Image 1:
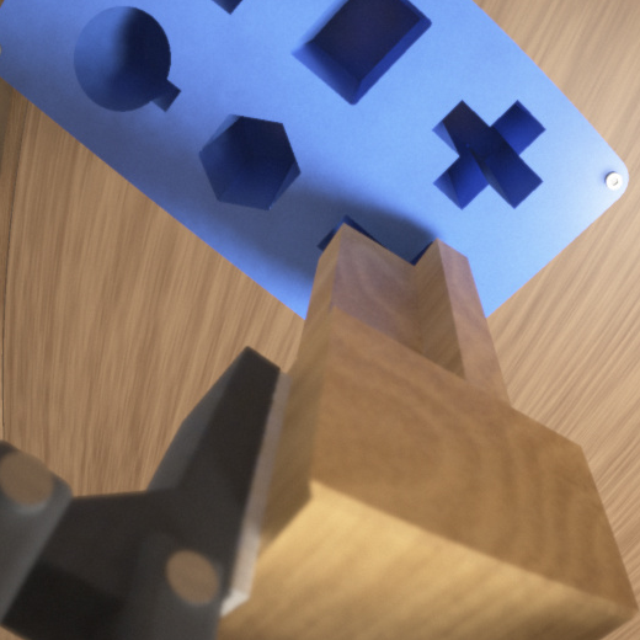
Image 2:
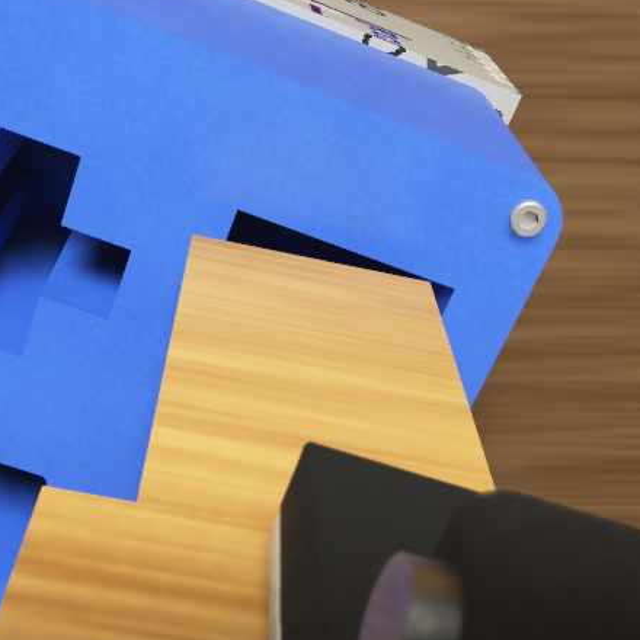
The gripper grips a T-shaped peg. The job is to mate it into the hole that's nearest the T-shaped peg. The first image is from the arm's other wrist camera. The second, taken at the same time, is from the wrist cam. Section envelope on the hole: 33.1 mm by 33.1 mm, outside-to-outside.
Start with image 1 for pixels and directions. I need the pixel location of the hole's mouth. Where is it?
(375, 267)
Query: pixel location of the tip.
(382, 272)
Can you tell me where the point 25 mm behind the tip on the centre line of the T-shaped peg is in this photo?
(382, 318)
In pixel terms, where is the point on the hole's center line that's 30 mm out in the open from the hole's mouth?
(374, 320)
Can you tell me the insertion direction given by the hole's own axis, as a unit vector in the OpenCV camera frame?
[0.00, -0.48, 0.88]
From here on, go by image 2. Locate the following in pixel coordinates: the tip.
(286, 366)
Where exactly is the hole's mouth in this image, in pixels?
(305, 350)
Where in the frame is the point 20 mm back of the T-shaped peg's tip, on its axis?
(287, 434)
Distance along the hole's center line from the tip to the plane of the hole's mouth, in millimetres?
7.7 mm
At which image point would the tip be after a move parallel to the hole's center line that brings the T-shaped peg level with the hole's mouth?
(286, 343)
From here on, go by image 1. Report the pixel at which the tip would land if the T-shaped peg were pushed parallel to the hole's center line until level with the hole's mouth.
(382, 260)
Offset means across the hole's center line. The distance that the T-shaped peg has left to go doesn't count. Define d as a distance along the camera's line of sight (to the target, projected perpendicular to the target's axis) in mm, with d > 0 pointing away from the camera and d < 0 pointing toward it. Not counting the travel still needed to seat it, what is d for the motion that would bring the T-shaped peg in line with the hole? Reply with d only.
2.2
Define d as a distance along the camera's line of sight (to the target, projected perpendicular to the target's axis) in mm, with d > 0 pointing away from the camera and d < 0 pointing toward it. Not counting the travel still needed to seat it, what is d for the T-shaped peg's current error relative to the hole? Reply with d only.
-2.2
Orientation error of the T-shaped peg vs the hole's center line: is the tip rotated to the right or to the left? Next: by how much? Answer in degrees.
0 deg
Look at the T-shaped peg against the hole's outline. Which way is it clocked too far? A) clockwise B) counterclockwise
B
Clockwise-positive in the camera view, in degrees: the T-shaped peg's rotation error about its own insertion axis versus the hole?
-9°
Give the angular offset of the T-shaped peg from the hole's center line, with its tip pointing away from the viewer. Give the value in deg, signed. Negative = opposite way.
0
